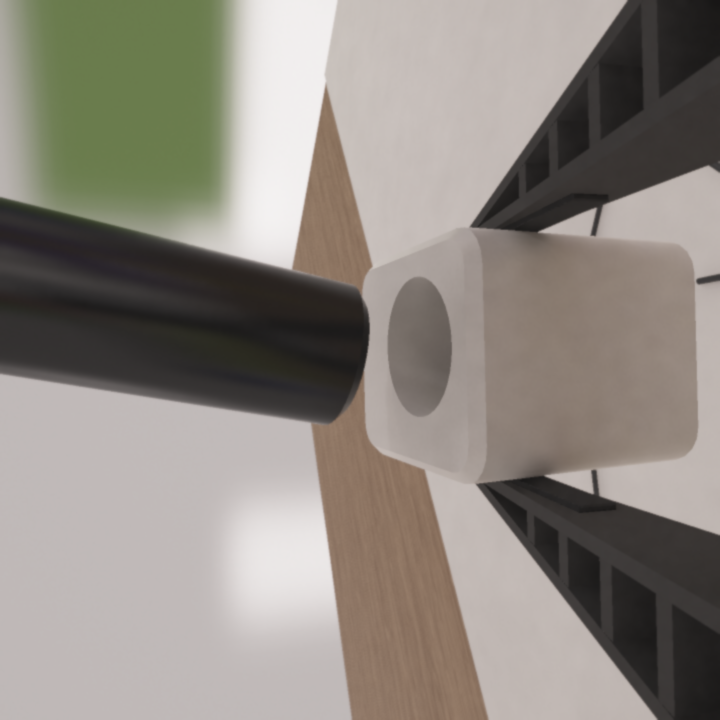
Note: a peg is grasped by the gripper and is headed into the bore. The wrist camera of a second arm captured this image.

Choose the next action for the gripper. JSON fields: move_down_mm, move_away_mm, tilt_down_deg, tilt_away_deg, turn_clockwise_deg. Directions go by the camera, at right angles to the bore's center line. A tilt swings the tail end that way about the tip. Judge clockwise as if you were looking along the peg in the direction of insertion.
{"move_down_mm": -1.5, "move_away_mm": -2.5, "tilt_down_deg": 12, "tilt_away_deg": -1, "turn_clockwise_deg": 0}
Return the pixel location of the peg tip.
[345, 356]
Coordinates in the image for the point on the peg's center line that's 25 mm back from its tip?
[213, 329]
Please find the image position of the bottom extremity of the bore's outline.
[417, 416]
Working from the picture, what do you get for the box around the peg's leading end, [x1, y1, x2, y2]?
[325, 297, 369, 416]
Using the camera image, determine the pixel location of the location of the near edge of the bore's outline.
[451, 345]
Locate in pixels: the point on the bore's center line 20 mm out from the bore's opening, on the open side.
[317, 348]
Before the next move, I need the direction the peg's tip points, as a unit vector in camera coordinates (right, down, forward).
[0.92, 0.19, 0.34]
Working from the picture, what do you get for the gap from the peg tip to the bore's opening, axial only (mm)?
13.8
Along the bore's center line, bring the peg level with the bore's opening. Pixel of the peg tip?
[410, 354]
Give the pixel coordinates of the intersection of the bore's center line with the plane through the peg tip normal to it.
[349, 348]
